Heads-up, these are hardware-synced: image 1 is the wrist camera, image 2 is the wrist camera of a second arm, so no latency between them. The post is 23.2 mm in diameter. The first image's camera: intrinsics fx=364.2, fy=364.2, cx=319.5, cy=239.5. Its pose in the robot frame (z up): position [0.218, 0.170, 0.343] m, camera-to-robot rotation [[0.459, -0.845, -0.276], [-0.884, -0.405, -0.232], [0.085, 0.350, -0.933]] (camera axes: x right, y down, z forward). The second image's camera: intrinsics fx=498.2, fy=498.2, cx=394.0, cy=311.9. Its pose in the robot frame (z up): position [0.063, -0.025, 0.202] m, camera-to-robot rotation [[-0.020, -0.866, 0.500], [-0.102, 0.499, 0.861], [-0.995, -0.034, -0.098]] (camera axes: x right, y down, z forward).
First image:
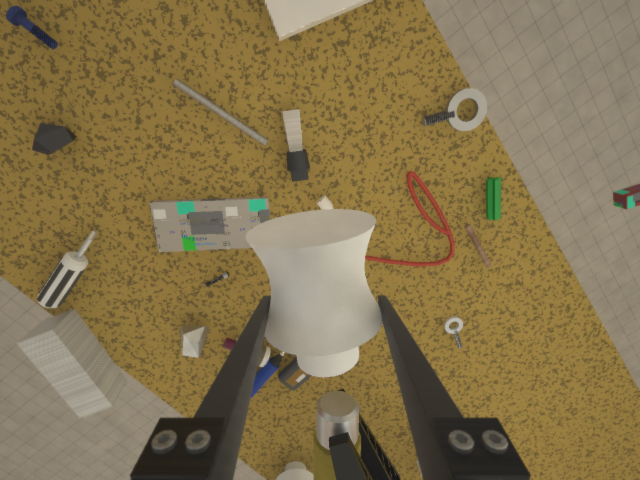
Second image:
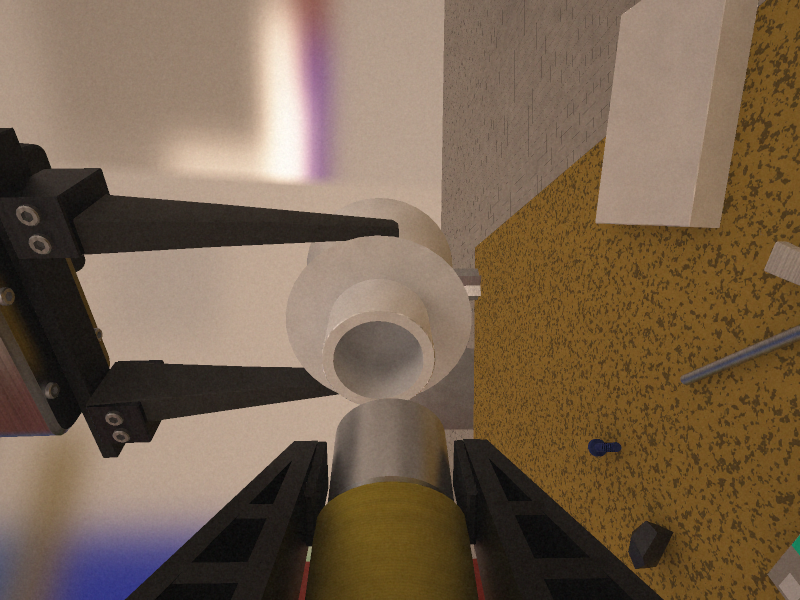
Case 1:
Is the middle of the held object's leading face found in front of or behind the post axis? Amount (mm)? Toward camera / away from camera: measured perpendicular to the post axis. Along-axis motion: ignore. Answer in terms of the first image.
3.3 mm in front

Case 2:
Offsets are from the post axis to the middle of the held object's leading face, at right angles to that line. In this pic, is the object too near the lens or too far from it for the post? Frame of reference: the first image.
Too near

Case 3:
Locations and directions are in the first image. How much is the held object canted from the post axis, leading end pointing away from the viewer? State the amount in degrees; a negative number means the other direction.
+1

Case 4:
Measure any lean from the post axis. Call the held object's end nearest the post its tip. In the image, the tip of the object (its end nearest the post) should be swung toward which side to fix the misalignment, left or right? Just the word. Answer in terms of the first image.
left

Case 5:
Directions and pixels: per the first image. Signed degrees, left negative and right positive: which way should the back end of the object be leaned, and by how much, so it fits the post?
+7°

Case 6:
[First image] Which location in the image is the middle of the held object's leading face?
x=328, y=356

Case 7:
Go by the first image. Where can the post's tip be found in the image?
x=337, y=403

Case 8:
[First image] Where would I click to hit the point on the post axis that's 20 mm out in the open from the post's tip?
x=338, y=371

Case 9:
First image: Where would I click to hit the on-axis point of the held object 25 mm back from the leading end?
x=322, y=313

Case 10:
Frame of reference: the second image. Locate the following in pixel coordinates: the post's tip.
x=390, y=432

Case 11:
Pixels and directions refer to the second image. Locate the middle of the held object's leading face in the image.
x=378, y=361

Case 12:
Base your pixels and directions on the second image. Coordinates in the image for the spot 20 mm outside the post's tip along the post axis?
x=389, y=372

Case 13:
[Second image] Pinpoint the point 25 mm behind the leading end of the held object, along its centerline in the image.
x=379, y=320

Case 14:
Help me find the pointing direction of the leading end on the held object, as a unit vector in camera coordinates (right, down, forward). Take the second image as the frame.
[0.02, 0.43, -0.90]

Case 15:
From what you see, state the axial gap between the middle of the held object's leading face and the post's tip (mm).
31.4

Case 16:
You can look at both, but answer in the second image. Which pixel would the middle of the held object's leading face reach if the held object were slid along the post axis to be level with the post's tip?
x=376, y=450

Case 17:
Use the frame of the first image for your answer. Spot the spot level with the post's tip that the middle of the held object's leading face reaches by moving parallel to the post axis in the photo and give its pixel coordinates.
x=327, y=407

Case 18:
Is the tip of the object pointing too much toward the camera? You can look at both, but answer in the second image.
Yes

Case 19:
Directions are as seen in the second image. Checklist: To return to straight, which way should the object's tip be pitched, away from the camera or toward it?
The tip should be pitched 7° away from the camera.
